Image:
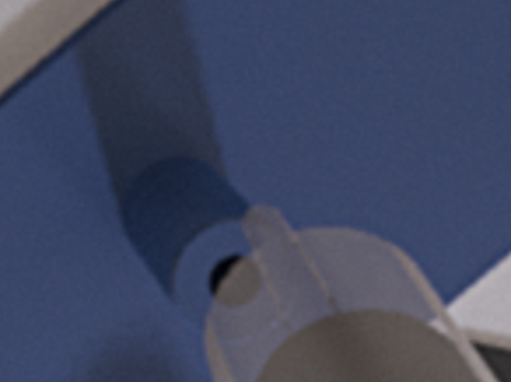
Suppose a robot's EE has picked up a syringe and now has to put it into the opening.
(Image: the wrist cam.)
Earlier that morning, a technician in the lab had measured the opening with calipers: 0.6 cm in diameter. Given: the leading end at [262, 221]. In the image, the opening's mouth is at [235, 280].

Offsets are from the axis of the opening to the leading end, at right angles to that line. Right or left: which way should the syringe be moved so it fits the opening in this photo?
left
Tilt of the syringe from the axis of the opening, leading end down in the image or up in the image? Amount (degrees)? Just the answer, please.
8° up
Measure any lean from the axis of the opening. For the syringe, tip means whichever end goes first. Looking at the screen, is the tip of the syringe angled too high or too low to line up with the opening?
Too high
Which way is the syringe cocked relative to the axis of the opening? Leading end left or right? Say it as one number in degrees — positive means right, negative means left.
3
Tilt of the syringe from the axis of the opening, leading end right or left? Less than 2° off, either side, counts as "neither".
Right
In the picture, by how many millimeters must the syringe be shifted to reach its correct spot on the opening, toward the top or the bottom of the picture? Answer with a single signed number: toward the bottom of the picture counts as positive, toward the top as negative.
+8.9 mm
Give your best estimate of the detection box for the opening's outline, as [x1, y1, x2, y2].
[208, 254, 262, 307]
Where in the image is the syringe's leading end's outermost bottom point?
[261, 239]
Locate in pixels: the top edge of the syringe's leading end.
[263, 204]
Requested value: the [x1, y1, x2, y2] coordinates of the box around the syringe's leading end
[242, 204, 281, 239]
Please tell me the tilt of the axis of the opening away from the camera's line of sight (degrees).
25
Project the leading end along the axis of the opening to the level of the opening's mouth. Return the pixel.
[242, 202]
